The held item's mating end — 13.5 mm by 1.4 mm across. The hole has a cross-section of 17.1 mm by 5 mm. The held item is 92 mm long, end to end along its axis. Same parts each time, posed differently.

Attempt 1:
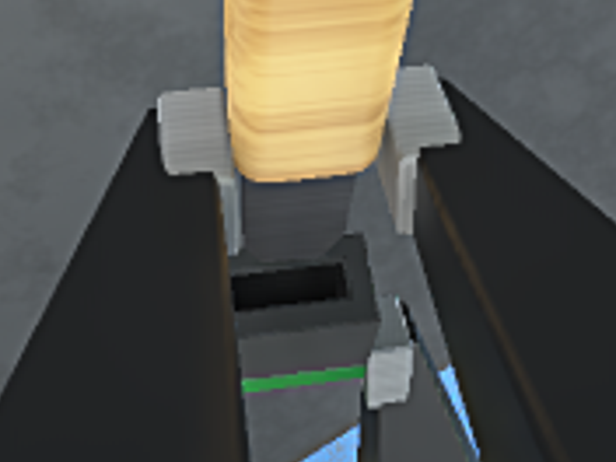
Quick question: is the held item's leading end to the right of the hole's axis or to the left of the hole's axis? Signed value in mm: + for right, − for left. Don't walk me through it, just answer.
0.0
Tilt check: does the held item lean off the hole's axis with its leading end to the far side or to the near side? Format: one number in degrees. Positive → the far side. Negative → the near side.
0
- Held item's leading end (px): (291, 256)

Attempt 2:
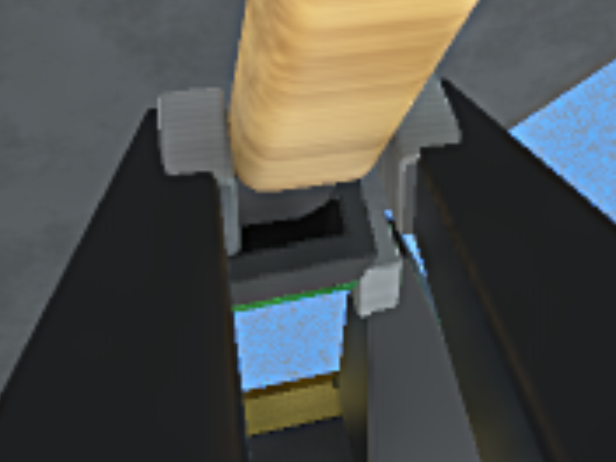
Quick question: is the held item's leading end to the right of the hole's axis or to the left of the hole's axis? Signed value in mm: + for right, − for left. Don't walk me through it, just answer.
-2.6
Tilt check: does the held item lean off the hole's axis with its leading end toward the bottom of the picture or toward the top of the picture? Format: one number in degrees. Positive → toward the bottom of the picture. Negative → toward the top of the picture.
+1
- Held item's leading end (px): (270, 219)

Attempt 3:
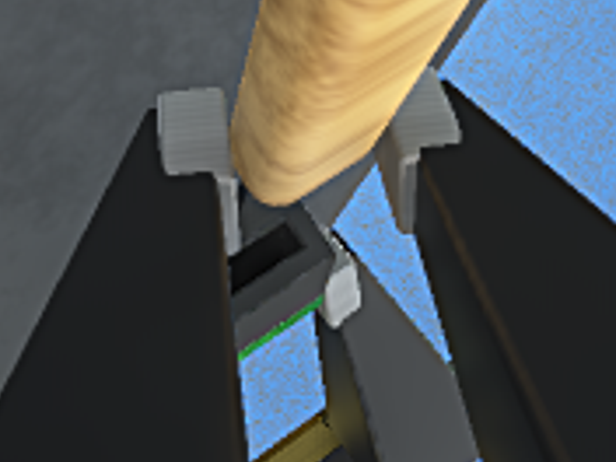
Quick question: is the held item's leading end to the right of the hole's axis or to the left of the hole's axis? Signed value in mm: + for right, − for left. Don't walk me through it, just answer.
+1.2
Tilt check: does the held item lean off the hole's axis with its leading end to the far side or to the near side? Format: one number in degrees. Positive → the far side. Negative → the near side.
+5
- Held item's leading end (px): (263, 221)

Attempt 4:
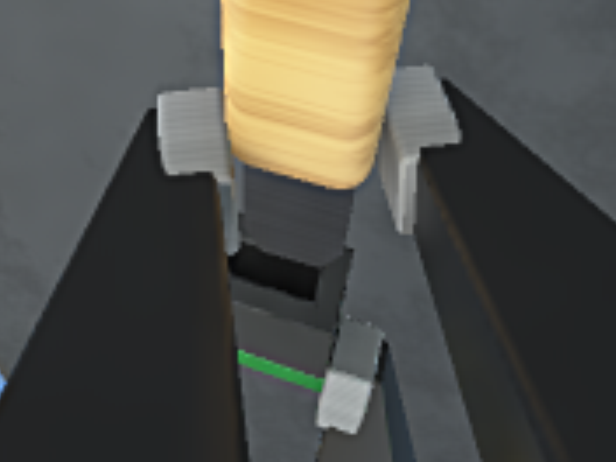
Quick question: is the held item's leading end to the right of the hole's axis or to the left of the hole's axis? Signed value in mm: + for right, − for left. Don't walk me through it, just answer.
+4.1
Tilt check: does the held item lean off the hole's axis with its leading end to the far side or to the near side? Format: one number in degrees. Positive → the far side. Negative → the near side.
0
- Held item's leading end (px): (291, 257)

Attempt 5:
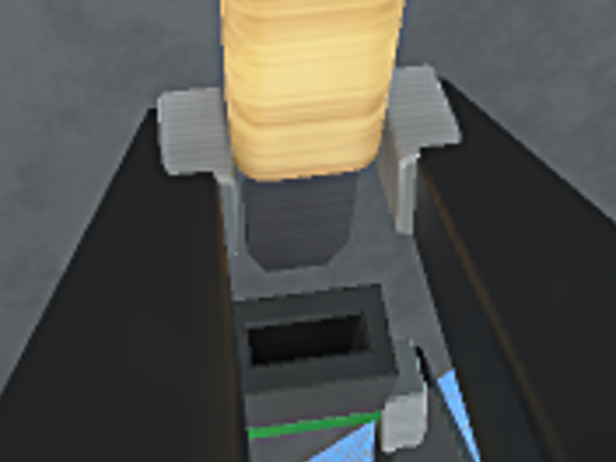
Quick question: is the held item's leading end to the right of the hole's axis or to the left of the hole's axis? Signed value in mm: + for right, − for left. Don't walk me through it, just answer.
-2.9
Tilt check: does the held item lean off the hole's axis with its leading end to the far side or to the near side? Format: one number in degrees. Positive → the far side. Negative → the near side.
-3
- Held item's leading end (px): (296, 266)

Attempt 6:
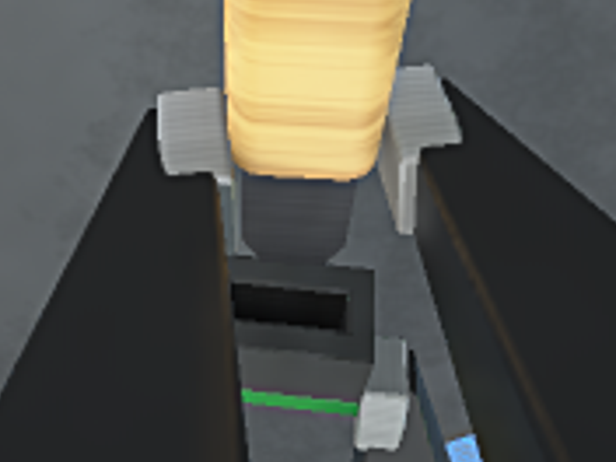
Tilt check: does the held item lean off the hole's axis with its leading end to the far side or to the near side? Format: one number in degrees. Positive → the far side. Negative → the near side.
-1
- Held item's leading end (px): (291, 261)

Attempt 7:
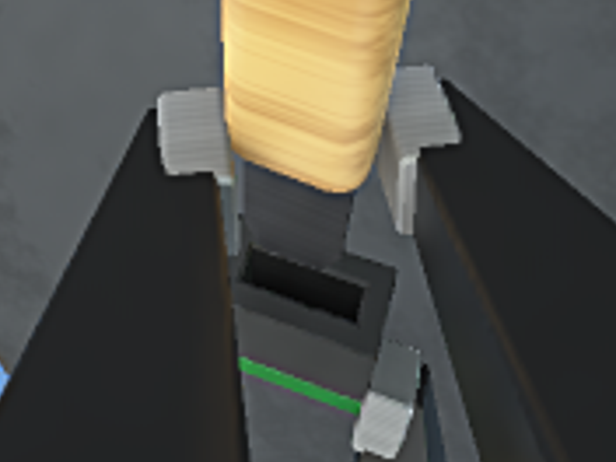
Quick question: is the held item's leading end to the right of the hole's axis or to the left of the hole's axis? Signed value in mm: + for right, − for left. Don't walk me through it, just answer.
-2.0
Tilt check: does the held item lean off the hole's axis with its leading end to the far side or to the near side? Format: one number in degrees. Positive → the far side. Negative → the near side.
0
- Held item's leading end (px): (291, 257)
